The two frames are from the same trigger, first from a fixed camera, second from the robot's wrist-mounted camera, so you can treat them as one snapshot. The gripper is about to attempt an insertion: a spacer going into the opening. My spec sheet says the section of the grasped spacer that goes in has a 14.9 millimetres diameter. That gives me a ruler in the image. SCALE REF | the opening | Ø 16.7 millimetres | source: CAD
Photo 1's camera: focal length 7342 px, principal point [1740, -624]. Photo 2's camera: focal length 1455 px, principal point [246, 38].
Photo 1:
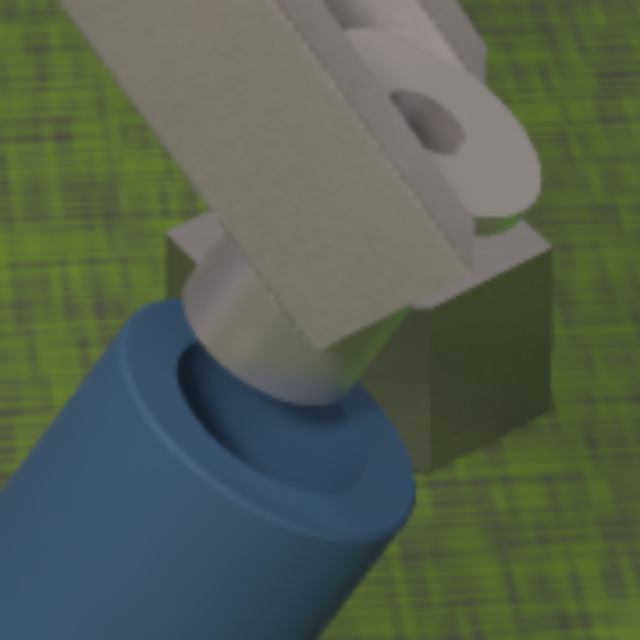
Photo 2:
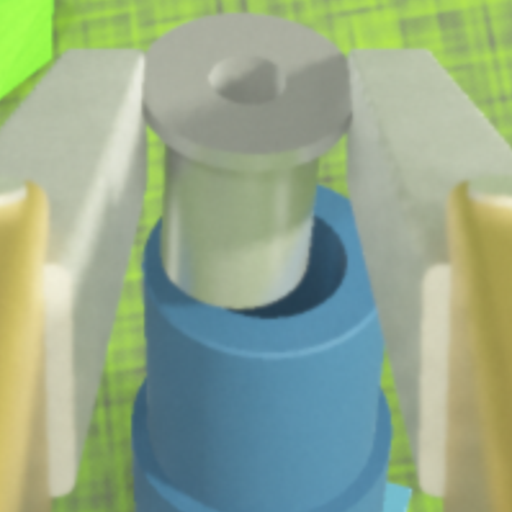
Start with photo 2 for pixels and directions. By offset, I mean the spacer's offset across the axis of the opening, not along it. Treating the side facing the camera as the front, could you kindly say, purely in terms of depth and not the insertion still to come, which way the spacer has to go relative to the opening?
Toward the back
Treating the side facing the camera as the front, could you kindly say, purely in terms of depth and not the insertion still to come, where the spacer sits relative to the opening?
In front of it
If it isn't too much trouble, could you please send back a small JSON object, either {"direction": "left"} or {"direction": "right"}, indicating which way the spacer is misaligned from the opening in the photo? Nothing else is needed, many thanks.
{"direction": "left"}
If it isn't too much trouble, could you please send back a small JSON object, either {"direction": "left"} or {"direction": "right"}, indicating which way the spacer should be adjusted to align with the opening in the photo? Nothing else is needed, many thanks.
{"direction": "right"}
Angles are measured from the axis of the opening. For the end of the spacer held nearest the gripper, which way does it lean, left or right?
right
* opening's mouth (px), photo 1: [271, 415]
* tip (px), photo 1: [268, 334]
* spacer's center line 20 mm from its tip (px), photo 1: [406, 148]
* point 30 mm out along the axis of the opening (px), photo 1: [486, 129]
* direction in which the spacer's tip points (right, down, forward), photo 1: [-0.59, 0.74, 0.32]
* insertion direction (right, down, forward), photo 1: [-0.59, 0.76, 0.27]
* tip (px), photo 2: [234, 252]
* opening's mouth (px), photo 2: [267, 258]
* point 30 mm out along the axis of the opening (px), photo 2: [275, 29]
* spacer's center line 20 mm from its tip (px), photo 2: [246, 102]
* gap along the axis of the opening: 4.0 mm
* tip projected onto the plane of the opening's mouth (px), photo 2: [233, 279]
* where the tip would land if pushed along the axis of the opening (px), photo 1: [240, 372]
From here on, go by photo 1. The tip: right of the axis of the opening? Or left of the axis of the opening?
left
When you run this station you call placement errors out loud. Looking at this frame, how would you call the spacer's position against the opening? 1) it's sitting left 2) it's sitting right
1
